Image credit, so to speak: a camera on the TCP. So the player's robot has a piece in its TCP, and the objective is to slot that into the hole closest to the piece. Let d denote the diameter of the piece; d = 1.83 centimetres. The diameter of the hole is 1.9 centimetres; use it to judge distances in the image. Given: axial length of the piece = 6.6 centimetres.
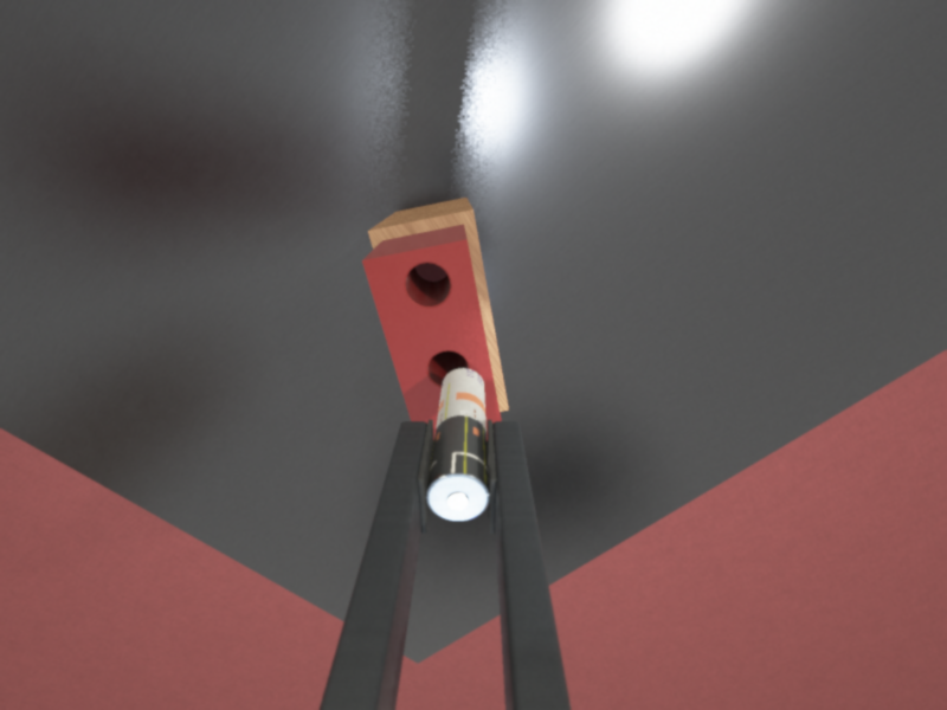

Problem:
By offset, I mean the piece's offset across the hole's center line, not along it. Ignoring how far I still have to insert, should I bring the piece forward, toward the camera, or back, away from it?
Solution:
I should bring it forward.
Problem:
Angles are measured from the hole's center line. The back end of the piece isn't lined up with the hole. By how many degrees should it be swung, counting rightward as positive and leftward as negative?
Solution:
+3°
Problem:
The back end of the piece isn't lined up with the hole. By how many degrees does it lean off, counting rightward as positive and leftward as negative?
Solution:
-3°
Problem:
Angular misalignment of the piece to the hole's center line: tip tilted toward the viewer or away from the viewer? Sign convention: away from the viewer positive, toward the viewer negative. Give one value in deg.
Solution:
0
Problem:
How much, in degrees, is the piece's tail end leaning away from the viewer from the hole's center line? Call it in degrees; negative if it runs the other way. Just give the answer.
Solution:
0
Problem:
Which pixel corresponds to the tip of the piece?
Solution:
(463, 386)
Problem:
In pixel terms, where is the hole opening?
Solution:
(448, 370)
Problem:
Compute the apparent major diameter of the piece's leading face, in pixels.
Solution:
42 px
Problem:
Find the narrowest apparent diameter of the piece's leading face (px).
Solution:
36 px
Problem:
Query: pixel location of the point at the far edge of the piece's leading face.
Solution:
(463, 404)
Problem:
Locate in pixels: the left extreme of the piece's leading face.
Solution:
(442, 386)
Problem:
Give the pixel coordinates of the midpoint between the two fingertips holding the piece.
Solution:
(460, 443)
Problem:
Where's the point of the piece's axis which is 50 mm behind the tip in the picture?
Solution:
(459, 463)
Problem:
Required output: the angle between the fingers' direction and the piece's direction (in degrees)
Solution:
0 degrees
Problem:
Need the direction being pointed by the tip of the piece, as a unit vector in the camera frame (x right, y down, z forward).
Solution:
[0.00, -0.43, 0.90]
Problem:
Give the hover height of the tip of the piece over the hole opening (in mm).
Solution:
14.1 mm
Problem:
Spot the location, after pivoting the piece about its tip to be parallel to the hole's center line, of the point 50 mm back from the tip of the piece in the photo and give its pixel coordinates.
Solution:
(466, 462)
